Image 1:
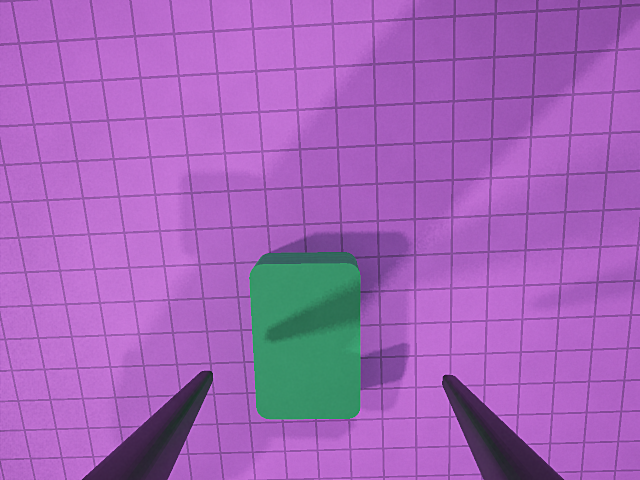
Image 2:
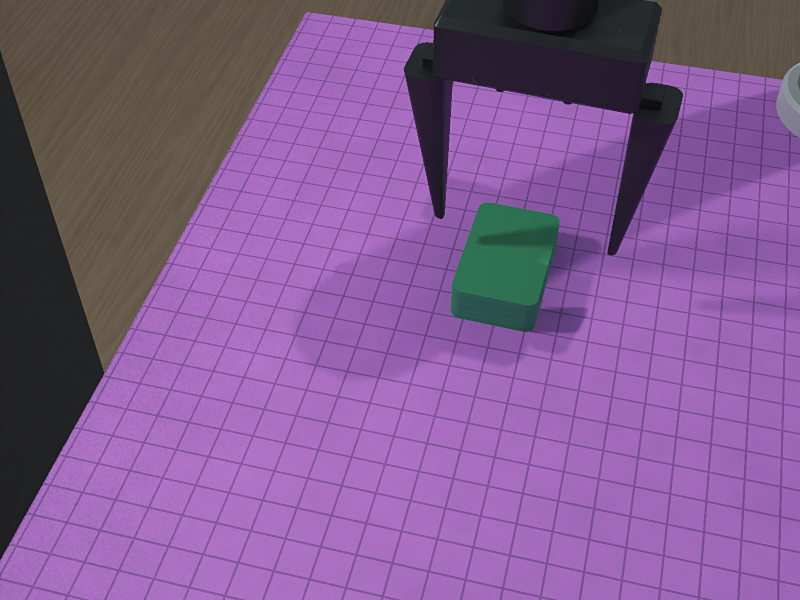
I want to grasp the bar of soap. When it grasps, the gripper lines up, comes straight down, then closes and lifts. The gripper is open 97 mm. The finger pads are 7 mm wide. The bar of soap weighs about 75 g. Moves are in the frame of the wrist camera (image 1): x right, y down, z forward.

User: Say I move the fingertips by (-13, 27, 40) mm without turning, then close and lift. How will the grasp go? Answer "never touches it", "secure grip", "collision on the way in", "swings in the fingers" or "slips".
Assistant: slips

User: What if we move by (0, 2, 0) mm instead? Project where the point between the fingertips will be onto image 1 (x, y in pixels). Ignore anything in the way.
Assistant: (326, 384)
